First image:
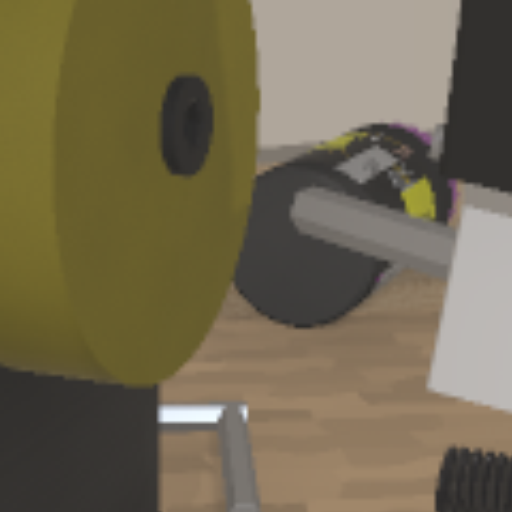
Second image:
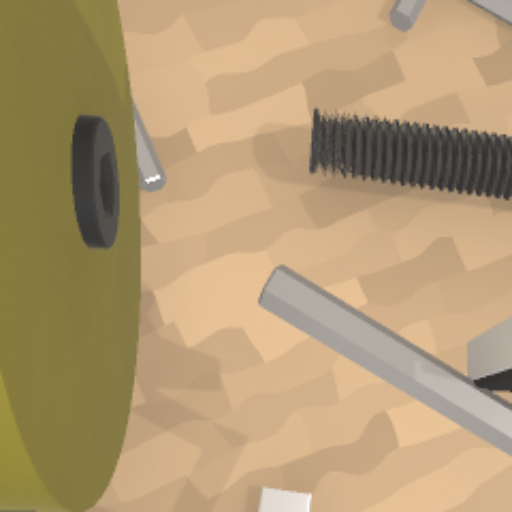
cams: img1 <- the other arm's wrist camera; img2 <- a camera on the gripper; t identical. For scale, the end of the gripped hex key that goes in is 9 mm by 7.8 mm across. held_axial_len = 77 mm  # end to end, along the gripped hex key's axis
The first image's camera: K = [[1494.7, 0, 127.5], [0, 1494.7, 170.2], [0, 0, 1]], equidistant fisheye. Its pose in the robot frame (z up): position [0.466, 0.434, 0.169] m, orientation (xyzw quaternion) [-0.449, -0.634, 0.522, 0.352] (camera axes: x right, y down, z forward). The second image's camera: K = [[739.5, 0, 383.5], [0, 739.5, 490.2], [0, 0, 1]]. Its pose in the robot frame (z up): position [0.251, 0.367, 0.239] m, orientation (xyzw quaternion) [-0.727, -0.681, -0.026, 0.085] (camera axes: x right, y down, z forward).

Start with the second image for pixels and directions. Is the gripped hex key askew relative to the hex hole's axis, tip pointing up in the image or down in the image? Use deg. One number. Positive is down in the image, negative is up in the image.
-27
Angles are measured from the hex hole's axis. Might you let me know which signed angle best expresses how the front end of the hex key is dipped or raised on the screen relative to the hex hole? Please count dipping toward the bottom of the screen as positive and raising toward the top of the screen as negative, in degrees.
-27°
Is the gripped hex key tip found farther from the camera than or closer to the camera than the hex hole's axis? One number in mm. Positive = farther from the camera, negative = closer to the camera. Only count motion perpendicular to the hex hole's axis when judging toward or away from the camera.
+7.3
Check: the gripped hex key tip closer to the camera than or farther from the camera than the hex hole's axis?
Farther
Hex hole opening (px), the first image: [194, 125]
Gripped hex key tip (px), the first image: [305, 208]
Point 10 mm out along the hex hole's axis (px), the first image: [241, 128]
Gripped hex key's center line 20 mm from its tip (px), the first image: [381, 232]
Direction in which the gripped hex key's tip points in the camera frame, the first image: [-0.60, -0.20, 0.78]
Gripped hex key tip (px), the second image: [268, 283]
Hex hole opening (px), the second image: [107, 184]
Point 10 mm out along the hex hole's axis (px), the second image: [169, 190]
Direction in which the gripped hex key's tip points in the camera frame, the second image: [-0.86, -0.49, -0.14]
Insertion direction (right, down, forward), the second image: [-0.99, -0.02, -0.15]
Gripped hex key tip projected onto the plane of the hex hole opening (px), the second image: [119, 273]
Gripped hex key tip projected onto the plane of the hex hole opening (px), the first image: [175, 197]
